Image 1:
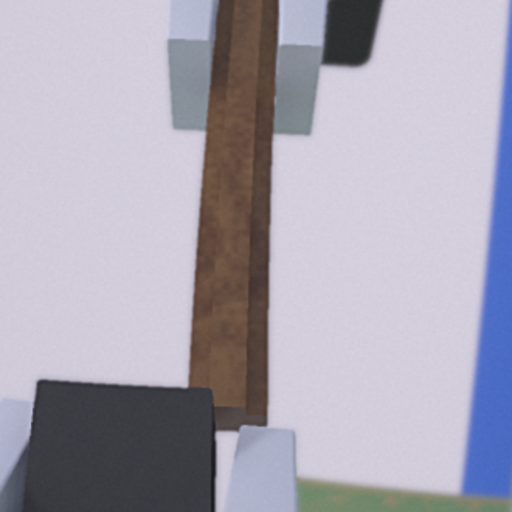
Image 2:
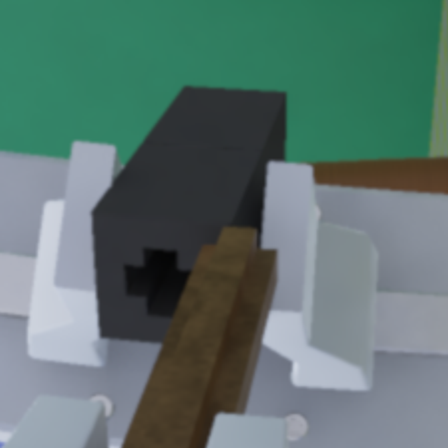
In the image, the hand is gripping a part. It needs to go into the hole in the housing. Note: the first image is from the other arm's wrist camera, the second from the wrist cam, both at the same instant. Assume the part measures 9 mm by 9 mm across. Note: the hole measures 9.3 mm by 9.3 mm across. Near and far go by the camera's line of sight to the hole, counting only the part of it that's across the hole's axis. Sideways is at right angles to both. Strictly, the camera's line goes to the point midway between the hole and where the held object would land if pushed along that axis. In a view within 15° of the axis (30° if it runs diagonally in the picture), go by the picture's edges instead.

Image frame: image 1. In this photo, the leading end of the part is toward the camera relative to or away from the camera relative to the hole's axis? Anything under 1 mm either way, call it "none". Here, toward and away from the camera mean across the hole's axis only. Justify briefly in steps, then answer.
Image 1: tip at [227, 419], hole at [133, 412]
Image 2: tip at [240, 261], hole at [162, 283]
Let g be the gap along the axis, d the offset away from image 1's camera, and s the offset to the right in image 1
s ≈ 10.3 mm
In image 1 it looks 0.1 mm out along the axis: 0.94 g - 0.33 d + 0.02 s = 0.1
In image 2 it looks -6.6 mm out along the axis: 0.48 g - 0.76 d - 0.43 s = -6.6
Solving: g = 1.1 mm, d = 3.6 mm
So: away

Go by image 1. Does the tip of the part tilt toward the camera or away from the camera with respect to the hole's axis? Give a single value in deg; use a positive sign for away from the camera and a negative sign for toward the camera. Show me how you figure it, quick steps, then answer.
Tip at [227, 419]
50 mm back along its center line: [243, 75]
If it were straight, that would be at [240, 79]
The difference has a component of 4.0 px toward the camera
At about 4.69 px/mm, that's 4.0 / 4.69 = 0.9 mm
Its back end leans asin(0.9 / 50) = 1° that way, so its tip points away from the camera
So: 1

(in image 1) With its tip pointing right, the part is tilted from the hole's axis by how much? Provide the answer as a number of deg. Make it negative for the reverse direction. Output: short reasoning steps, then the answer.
Tip at [227, 419]
50 mm back along its center line: [243, 75]
If it were straight, that would be at [240, 79]
The difference has a component of 2.8 px right
At about 7.02 px/mm, that's 2.8 / 7.02 = 0.4 mm
Its back end leans asin(0.4 / 50) = 0° that way
So: 0

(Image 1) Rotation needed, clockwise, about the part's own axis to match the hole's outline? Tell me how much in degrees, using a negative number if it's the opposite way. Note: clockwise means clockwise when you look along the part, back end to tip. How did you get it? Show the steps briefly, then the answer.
Across its tip, its midline runs from [187, 418] to [268, 421]
Matched to the hole, that would run from [187, 418] to [268, 421]
So it's rolled about 0°
So: 0

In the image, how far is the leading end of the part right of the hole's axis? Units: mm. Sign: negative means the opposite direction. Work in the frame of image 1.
10.3

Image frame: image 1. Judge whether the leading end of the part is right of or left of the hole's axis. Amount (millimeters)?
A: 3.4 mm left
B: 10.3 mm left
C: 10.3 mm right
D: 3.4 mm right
C
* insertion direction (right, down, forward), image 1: [0.08, 0.77, -0.63]
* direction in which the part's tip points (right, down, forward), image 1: [0.06, 0.78, -0.62]
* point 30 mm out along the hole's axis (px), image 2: [100, 410]
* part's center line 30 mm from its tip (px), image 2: [197, 393]
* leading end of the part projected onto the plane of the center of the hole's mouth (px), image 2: [242, 257]
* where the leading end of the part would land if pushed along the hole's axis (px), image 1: [227, 429]
